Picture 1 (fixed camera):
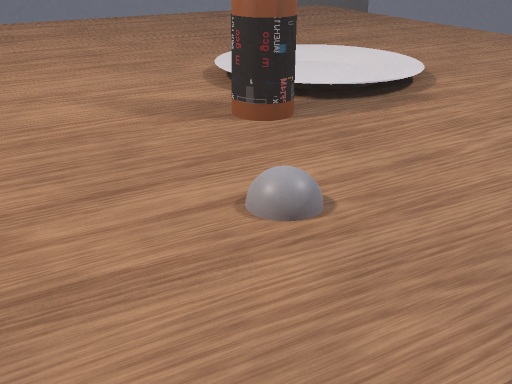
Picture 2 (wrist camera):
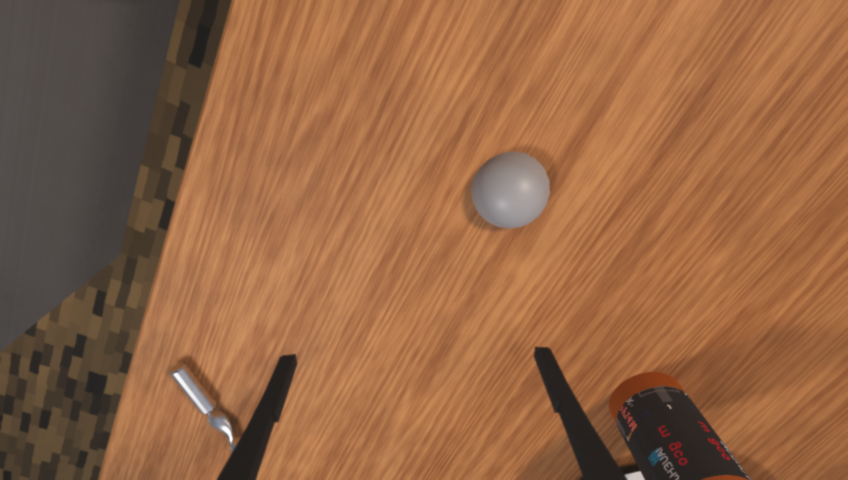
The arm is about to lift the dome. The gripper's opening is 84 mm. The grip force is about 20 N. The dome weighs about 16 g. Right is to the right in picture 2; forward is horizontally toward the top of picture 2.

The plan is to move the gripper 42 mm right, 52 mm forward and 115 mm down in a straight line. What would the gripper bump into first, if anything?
Nothing
